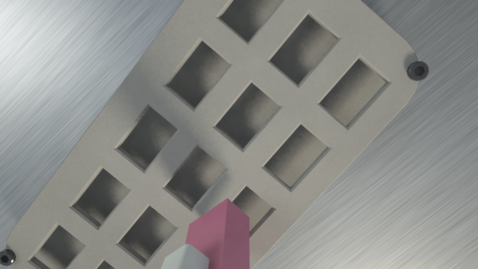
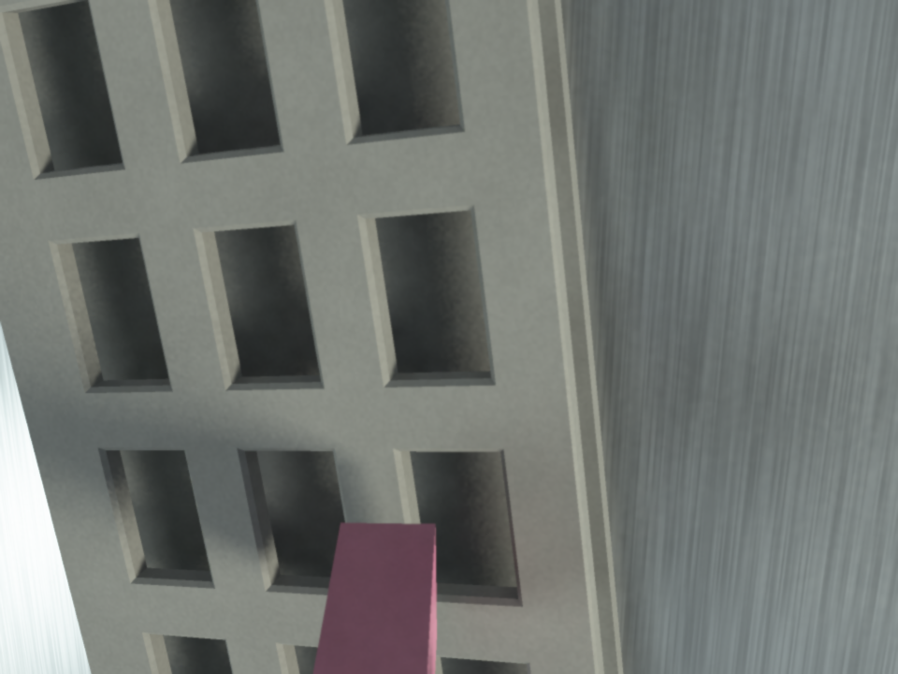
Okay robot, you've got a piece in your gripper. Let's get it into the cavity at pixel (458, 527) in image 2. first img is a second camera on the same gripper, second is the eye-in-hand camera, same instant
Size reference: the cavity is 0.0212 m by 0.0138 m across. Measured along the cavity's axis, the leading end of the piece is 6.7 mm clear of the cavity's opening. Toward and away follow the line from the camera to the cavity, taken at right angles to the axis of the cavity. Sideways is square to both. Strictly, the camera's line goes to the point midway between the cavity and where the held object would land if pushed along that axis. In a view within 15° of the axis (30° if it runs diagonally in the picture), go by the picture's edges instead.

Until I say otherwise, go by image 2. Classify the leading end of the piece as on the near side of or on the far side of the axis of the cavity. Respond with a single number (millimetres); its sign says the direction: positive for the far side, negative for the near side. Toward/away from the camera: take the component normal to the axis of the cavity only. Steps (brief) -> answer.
Image 2: tip at (391, 576), cavity at (458, 527)
Image 1: tip at (219, 219), cavity at (242, 217)
Let g be the gap along the axis, d the offset away from image 2's camera, and s the offset to the right in image 2
s ≈ -3.7 mm
In image 2 it looks 9.9 mm out along the axis: 0.55 g + 0.84 d + 0.02 s = 9.9
In image 1 it looks -8.3 mm across the axis (right is positive): -0.94 d + 0.34 s = -8.3
Solving: g = 6.7 mm, d = 7.5 mm
Final answer: 7.5
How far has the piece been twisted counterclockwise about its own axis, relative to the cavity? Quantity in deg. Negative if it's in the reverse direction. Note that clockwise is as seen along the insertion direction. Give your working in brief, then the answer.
Across its tip, its midline runs from (353, 575) to (429, 576)
Matched to the cavity, that would run from (353, 580) to (428, 571)
So it's rolled about 10° clockwise
Final answer: -10
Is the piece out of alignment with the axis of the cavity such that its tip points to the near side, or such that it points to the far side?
near side
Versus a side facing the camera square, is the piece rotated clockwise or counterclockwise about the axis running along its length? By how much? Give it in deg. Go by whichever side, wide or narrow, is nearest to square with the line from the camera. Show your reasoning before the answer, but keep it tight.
Across its tip, its midline runs from (353, 575) to (429, 576)
Square to the camera, that would run from (353, 572) to (428, 579)
So it's rolled about 6° counterclockwise
Final answer: 6° counterclockwise
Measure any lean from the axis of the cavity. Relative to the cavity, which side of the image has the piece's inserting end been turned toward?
Left
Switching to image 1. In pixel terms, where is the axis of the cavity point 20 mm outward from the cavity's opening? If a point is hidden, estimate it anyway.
(238, 241)
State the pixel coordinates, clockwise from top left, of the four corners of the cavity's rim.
(246, 186), (273, 208), (238, 247), (211, 225)
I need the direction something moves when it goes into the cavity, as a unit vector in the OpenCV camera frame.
[0.06, -0.16, 0.98]
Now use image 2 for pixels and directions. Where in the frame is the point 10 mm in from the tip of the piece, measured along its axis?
(384, 634)
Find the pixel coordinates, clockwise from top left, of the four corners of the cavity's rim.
(398, 453), (498, 454), (517, 601), (420, 596)
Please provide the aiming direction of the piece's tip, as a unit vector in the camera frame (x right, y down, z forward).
[0.02, -0.49, 0.87]
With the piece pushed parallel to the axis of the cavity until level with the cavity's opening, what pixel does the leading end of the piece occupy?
(409, 550)
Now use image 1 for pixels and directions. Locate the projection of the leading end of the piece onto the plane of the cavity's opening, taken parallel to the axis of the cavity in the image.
(221, 211)
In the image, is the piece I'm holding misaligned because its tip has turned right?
No
